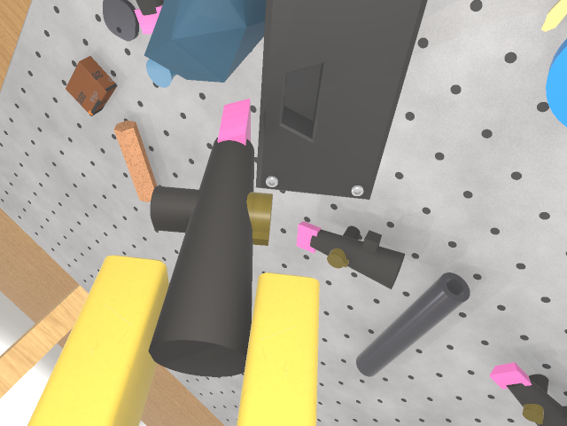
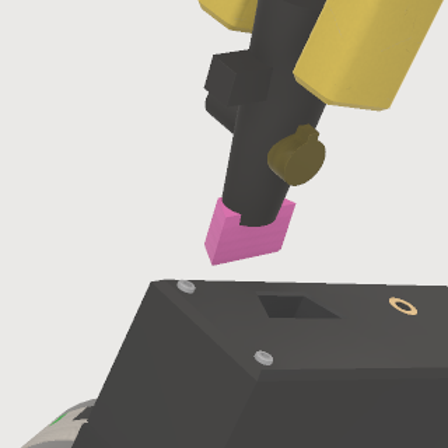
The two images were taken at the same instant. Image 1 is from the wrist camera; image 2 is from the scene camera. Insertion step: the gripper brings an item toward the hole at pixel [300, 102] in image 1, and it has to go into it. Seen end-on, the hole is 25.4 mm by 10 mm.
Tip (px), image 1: (238, 123)
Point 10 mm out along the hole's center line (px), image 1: (299, 122)
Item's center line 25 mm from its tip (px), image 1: (227, 191)
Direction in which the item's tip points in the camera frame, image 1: [0.06, -0.83, 0.55]
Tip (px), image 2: (236, 250)
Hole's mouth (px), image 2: (295, 304)
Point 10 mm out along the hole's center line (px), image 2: (313, 268)
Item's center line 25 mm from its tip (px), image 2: (264, 160)
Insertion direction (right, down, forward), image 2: [-0.35, 0.82, 0.45]
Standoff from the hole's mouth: 3.8 mm
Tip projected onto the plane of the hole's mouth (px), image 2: (230, 263)
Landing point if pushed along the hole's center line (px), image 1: (239, 116)
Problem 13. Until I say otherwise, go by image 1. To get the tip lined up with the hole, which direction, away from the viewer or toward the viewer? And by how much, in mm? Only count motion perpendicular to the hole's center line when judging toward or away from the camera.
Toward, 8.0 mm
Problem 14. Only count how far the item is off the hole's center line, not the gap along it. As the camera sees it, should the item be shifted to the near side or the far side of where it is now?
the near side
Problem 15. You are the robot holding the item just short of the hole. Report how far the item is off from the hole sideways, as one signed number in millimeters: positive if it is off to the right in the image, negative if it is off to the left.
-17.1 mm
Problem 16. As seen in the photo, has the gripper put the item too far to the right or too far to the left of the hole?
It has put it too far to the left.
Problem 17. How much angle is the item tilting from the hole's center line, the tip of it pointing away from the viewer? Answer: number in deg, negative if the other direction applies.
-12
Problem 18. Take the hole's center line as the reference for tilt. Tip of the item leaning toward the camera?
Yes
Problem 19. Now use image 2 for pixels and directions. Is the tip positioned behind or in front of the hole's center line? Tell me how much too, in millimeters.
Behind, 5.9 mm
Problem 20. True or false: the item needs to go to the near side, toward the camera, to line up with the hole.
True
